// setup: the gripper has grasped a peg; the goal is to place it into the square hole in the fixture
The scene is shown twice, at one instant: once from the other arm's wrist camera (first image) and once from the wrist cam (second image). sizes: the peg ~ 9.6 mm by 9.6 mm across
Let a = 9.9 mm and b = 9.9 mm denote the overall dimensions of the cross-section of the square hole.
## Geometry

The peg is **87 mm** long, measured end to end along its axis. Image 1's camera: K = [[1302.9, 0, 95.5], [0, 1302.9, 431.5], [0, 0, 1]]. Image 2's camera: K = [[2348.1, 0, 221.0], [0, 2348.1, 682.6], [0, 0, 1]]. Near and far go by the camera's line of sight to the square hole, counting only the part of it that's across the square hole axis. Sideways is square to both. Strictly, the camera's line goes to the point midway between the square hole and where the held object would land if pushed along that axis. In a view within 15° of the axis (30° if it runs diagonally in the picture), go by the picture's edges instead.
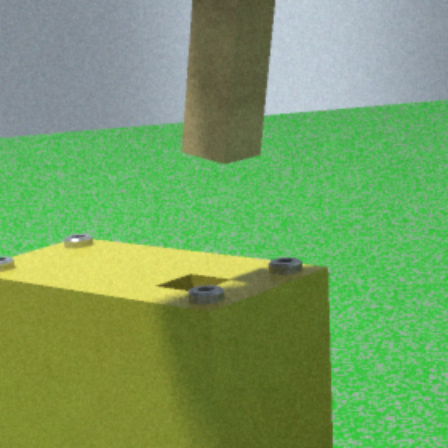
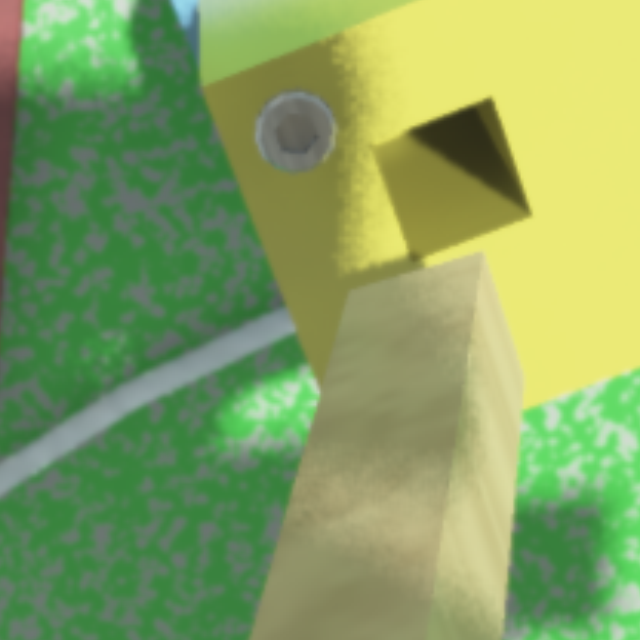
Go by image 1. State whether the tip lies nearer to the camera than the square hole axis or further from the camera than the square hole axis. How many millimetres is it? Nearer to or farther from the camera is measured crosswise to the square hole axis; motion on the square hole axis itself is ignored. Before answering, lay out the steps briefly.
Image 1: tip at (220, 153), square hole at (193, 282)
Image 2: tip at (437, 334), square hole at (451, 180)
Let g be the gap along the axis, d the offset away from image 1's camera, and s the offset to the right in image 1
s ≈ 6.1 mm
In image 1 it looks 21.7 mm out along the axis: 0.97 g + 0.24 d = 21.7
In image 2 it looks 9.1 mm out along the axis: 0.25 g + 0.77 d + 0.58 s = 9.1
Solving: g = 22.4 mm, d = 0.0 mm
So: 0.0 mm
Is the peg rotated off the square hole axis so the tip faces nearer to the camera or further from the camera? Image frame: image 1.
Further
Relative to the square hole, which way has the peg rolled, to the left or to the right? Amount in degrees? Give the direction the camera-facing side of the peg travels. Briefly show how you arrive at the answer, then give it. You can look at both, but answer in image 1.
Across its tip, its midline runs from (200, 147) to (242, 159)
Matched to the square hole, that would run from (199, 147) to (242, 159)
So it's rolled about 1° to the left
So: Left, 1 deg
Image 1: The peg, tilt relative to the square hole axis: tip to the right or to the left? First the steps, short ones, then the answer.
Tip at (220, 153)
20 mm back along its center line: (231, 34)
If it were straight, that would be at (214, 32)
The difference has a component of 16.3 px to the right
At about 6.06 px/mm, that's 16.3 / 6.06 = 2.7 mm
Its back end leans asin(2.7 / 20) = 8° that way, so its tip points to the left
So: Left
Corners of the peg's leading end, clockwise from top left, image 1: (181, 152), (218, 143), (260, 155), (223, 164)
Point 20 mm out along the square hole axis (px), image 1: (186, 170)
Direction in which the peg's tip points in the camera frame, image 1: [-0.04, 0.89, 0.45]
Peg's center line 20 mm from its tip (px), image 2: (416, 451)
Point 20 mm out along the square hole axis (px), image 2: (481, 249)
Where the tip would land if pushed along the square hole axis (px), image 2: (409, 248)
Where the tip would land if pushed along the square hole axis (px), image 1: (227, 280)
